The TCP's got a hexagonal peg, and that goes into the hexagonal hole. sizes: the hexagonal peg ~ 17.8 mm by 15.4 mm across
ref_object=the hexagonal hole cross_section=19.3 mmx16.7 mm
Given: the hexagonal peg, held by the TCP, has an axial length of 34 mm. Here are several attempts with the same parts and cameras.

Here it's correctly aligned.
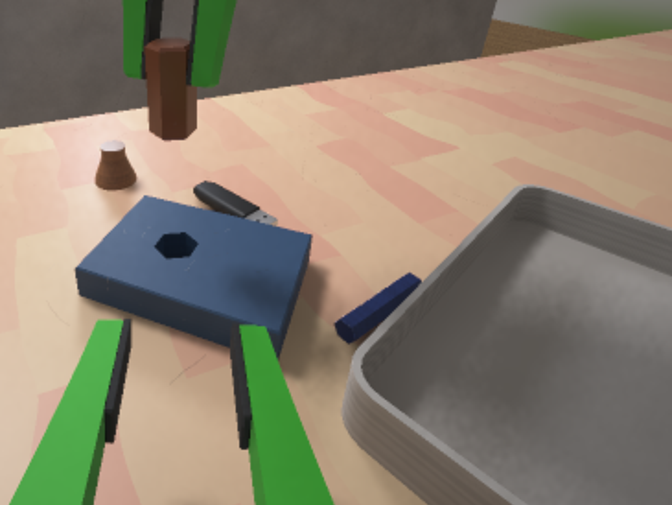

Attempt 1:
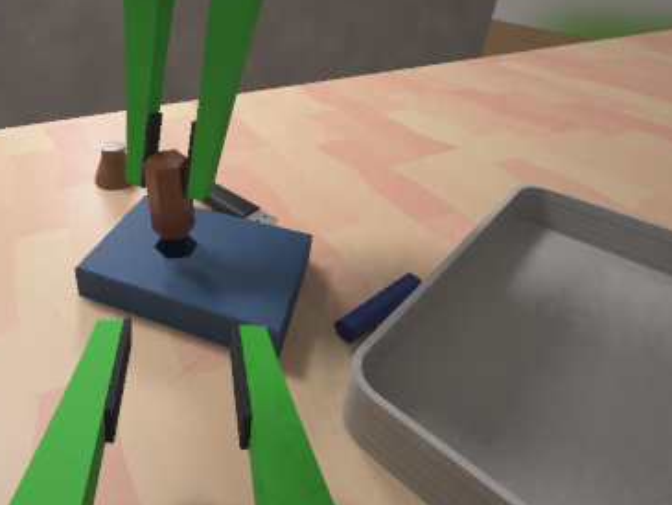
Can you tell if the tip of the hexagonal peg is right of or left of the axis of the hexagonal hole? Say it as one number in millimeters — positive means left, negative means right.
0.7

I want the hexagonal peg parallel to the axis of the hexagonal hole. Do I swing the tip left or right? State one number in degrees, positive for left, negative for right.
4

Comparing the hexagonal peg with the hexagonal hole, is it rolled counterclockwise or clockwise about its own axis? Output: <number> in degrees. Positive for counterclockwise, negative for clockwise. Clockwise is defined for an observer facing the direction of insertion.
-1
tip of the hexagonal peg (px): x=174, y=228
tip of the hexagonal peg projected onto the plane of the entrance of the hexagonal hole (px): x=174, y=247
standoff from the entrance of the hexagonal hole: 10.1 mm

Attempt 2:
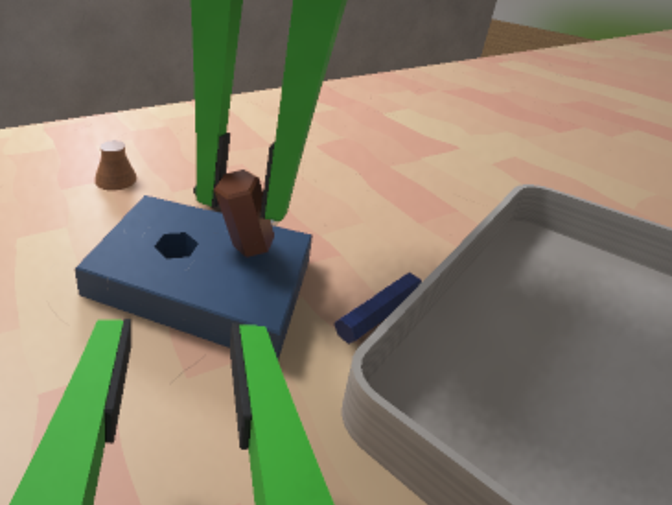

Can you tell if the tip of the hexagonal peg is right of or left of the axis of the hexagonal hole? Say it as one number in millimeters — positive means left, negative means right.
-33.0

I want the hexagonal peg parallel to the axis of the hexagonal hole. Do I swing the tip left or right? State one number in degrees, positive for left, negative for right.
16

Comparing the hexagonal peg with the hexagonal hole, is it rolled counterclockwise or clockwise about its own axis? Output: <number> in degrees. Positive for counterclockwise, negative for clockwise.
-5
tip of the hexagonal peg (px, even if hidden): x=254, y=243
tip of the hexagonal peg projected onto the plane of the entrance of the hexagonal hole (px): x=254, y=247
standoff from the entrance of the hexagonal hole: 2.3 mm

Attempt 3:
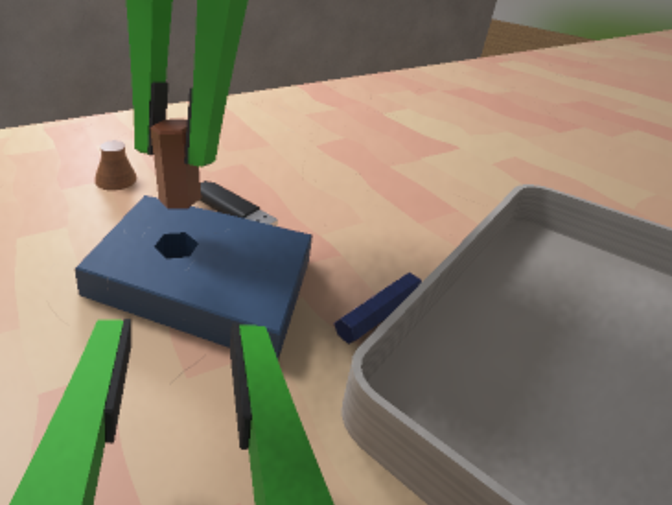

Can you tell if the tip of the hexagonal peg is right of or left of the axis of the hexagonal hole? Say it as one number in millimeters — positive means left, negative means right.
-2.1

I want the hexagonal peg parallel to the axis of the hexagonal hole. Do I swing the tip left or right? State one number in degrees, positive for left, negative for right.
4

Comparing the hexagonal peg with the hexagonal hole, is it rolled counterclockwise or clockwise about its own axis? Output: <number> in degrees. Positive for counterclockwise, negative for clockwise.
-10
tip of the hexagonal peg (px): x=180, y=201
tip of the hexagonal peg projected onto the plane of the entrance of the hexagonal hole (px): x=181, y=238
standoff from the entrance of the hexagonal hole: 19.3 mm
